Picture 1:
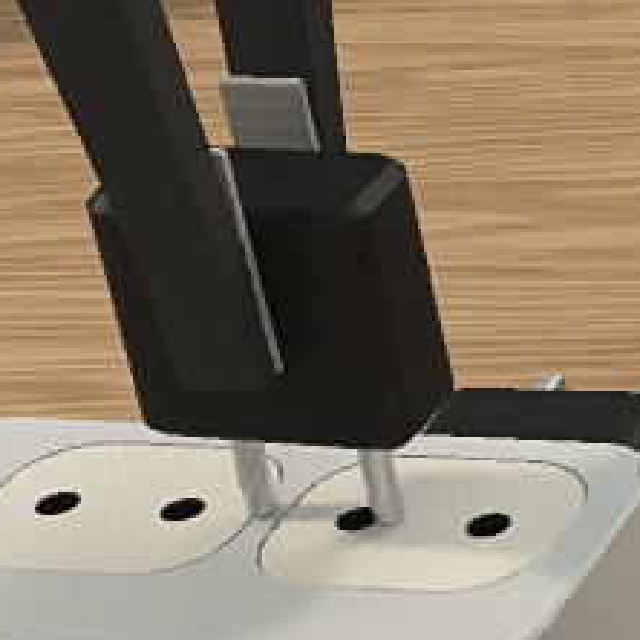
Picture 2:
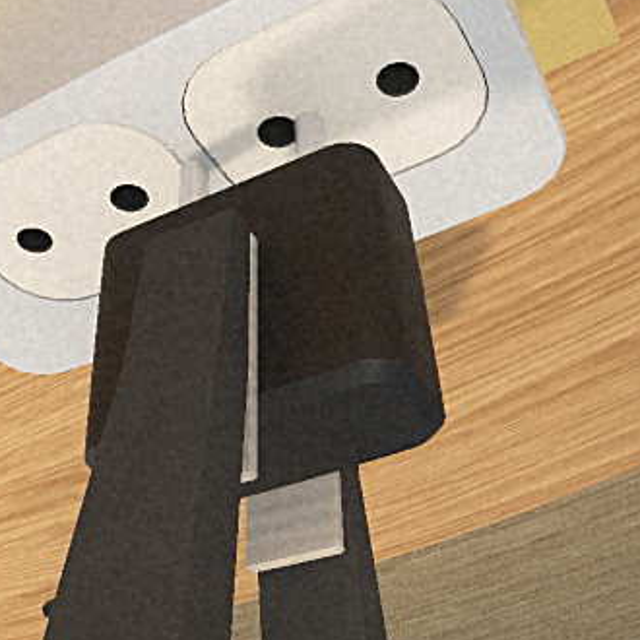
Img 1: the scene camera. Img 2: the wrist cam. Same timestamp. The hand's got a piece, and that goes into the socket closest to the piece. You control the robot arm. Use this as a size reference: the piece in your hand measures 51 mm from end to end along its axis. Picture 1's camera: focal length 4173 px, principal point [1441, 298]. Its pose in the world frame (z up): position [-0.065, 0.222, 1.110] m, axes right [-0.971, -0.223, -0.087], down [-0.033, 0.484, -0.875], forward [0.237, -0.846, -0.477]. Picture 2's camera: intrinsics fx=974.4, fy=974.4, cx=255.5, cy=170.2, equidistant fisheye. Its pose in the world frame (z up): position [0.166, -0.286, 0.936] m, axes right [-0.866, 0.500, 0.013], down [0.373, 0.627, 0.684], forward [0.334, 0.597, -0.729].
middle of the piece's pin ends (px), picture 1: [326, 515]
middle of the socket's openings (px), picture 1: [423, 522]
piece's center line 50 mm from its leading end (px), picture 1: [246, 184]
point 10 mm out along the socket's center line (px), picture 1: [407, 457]
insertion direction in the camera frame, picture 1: [0.09, 0.87, 0.48]
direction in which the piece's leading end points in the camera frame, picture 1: [0.08, 0.87, 0.49]
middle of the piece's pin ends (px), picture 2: [250, 145]
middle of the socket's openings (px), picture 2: [337, 106]
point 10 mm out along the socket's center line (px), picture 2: [342, 153]
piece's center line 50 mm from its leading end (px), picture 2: [261, 446]
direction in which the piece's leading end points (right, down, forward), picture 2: [-0.03, -0.68, 0.73]
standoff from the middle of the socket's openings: 0.0 cm
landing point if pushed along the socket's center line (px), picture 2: [250, 144]
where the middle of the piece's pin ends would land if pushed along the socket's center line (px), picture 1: [327, 517]
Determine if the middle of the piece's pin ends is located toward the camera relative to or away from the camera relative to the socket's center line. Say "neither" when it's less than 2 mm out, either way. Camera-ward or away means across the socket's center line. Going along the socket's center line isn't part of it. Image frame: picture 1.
away
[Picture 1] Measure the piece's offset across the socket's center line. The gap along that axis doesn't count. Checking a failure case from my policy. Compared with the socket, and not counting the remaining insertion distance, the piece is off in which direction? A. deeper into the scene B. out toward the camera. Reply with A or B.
A
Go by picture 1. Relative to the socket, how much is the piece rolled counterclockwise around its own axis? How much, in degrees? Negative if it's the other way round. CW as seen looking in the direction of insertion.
-1
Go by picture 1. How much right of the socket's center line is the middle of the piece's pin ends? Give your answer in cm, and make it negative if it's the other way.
-1.2
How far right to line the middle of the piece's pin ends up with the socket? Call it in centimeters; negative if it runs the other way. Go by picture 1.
1.2
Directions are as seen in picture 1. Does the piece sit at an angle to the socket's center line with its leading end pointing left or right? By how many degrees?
0°
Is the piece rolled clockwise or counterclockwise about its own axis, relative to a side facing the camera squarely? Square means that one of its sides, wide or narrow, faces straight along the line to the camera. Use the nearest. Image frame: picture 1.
clockwise
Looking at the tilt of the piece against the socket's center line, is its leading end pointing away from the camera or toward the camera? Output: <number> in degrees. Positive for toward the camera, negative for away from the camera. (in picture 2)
0
